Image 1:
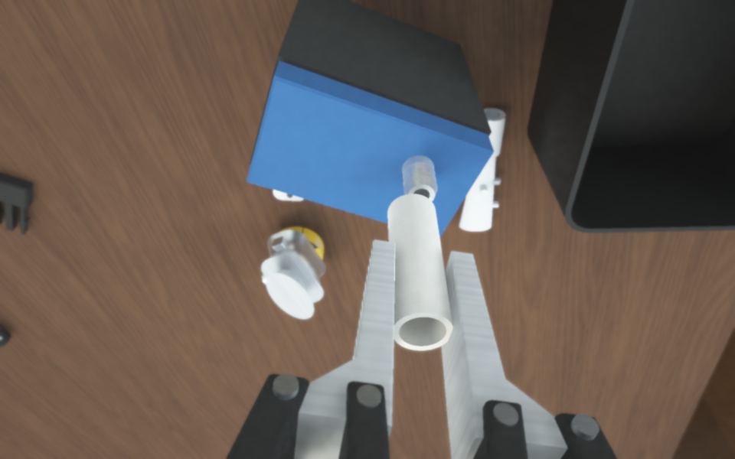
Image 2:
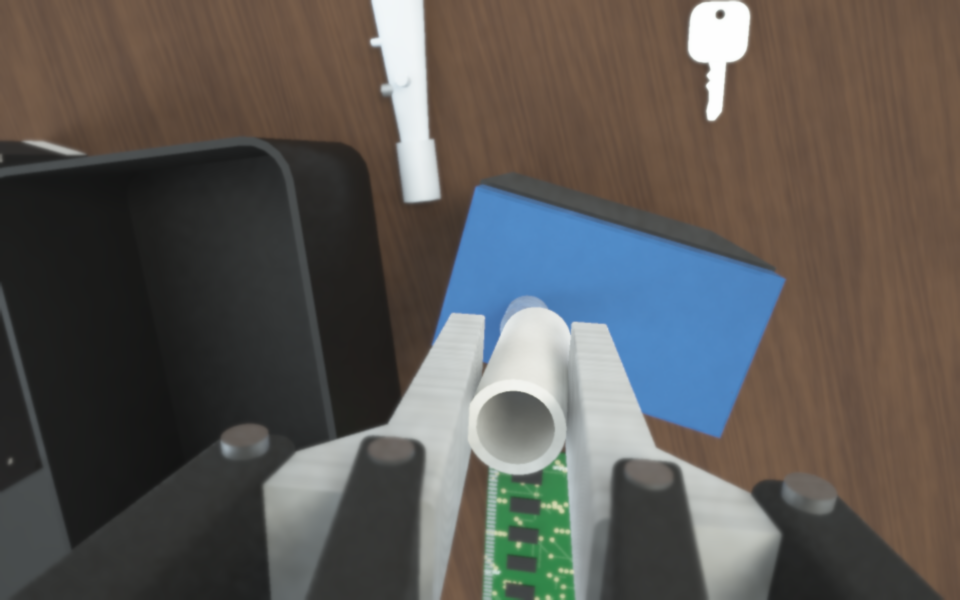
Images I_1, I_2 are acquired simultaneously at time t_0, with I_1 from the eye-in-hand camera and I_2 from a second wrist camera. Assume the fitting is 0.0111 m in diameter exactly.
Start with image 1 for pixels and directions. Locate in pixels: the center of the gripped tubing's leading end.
[411, 212]
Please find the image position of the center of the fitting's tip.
[421, 195]
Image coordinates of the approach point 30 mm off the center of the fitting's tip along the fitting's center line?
[429, 260]
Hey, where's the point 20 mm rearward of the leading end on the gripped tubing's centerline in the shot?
[415, 256]
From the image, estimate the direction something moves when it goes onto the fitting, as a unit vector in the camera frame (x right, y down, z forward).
[0.01, -0.66, 0.75]
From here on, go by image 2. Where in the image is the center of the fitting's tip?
[522, 333]
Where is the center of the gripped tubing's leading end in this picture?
[536, 340]
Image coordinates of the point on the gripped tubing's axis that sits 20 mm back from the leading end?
[528, 370]
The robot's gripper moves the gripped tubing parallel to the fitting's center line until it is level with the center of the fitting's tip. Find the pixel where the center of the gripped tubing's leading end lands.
[538, 330]
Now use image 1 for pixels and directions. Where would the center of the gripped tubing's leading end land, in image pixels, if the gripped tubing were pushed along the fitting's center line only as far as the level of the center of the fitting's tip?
[409, 196]
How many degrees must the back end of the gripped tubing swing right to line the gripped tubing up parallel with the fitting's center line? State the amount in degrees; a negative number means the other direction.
0.0
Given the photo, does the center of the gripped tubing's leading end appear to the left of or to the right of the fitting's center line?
left
